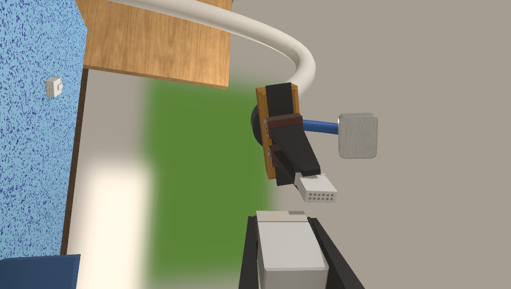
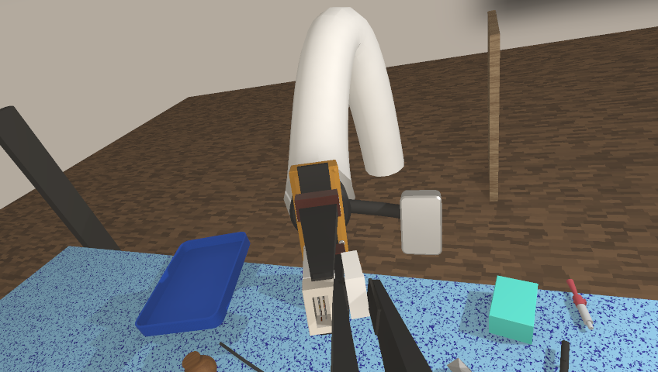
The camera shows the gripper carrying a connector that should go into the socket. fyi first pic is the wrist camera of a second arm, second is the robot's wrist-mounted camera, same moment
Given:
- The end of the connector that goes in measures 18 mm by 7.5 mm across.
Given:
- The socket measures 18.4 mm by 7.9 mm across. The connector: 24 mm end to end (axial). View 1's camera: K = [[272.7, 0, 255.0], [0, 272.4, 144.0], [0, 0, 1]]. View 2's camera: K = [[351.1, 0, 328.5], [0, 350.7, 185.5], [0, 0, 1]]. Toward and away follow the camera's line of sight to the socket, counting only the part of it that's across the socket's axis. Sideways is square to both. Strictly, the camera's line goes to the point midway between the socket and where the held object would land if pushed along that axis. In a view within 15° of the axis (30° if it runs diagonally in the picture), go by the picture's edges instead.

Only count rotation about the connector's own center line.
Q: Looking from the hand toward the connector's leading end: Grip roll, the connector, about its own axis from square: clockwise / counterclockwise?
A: Counterclockwise
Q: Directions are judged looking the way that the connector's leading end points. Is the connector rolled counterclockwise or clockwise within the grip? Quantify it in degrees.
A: 11.9 degrees counterclockwise
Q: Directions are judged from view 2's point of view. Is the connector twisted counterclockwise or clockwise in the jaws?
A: Counterclockwise
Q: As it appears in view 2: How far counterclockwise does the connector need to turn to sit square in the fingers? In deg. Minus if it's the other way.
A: -11.9
